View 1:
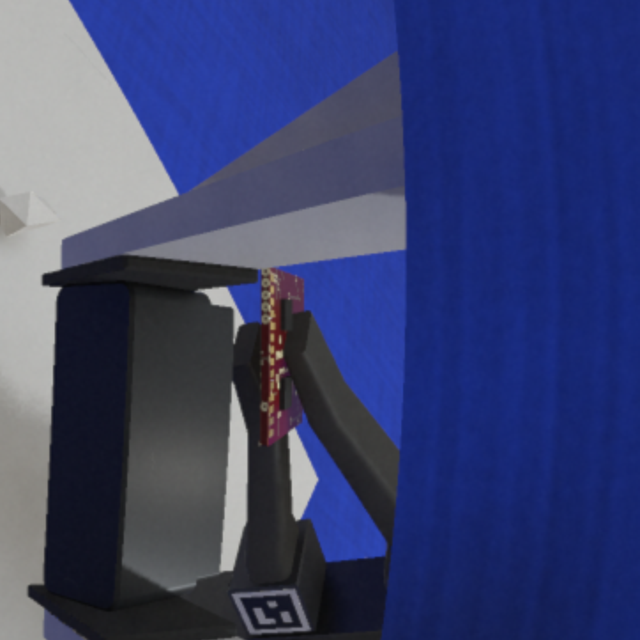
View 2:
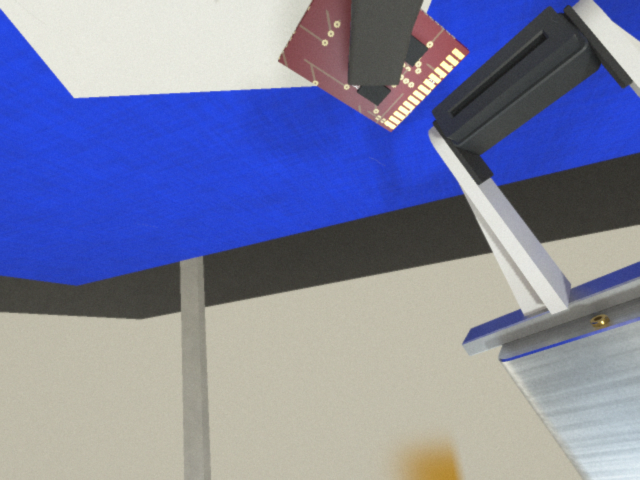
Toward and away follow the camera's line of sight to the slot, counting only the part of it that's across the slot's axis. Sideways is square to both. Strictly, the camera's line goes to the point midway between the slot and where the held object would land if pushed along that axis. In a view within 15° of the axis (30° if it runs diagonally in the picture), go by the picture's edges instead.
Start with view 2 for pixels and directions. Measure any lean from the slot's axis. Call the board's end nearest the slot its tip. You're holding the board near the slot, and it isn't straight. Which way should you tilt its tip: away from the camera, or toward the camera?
away

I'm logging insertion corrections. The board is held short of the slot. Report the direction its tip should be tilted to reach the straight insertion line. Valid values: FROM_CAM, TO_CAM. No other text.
FROM_CAM

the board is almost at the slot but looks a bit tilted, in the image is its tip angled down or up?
its tip is angled down.

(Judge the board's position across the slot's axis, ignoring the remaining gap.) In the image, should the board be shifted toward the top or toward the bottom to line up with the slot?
Toward the top

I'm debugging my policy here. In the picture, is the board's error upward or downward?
Downward

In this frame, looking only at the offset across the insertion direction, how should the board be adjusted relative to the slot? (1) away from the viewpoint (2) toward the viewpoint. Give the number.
2

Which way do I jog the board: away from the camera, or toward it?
toward

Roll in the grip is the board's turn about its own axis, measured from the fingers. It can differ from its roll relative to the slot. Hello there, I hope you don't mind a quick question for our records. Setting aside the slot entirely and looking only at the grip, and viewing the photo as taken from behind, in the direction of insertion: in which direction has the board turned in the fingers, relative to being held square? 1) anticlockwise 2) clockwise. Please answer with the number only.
1
